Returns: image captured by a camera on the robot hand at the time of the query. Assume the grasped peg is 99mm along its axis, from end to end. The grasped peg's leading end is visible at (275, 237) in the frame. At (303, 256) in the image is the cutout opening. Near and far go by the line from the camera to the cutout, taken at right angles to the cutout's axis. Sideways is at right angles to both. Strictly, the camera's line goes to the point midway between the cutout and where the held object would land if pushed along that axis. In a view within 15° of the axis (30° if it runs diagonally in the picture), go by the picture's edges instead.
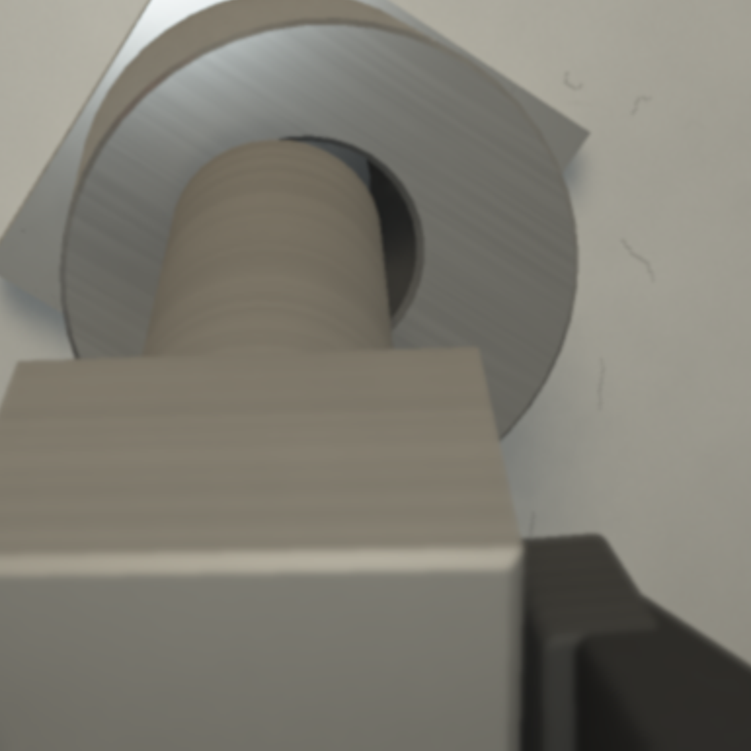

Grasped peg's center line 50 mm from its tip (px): (264, 429)
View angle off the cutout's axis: 16.8°
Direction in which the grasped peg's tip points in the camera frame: [0.08, -0.41, 0.91]
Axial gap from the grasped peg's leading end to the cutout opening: 5 mm
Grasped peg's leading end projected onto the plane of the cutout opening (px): (272, 228)
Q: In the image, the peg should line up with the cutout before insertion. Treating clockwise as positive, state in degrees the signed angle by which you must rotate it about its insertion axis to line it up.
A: +36.9°
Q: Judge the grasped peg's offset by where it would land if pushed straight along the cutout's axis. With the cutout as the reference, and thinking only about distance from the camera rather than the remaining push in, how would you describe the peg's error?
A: Closer to the camera than the target
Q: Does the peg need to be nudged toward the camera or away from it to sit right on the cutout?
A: Away from it
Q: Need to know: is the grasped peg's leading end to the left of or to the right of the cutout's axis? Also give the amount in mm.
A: Left, 3 mm
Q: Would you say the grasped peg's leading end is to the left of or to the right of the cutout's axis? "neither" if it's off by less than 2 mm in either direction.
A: Left
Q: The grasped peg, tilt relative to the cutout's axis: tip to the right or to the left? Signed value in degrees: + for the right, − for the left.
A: 9.7
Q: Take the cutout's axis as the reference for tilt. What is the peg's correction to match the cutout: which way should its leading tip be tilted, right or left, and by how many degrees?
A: Left, 9.7 degrees
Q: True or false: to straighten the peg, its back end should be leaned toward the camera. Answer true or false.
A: true
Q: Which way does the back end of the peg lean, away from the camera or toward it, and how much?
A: Away from the camera, 7.5 degrees.
